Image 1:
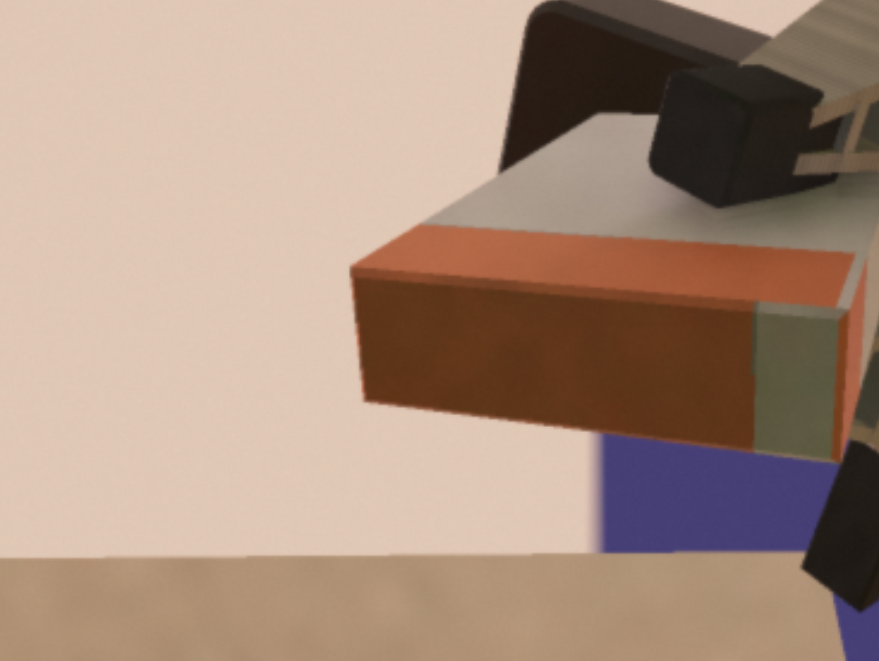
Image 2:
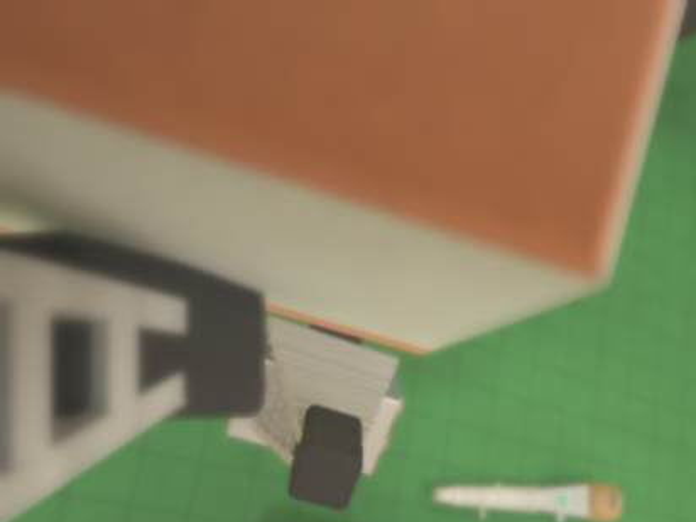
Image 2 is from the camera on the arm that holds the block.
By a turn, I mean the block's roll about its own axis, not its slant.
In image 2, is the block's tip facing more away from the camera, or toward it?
away
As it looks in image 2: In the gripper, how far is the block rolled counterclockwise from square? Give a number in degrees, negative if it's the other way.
-15.1
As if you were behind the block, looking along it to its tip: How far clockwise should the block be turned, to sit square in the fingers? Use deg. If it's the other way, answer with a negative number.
-15.1
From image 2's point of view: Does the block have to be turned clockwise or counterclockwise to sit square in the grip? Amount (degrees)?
15.1° counterclockwise
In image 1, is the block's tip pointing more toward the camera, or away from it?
toward
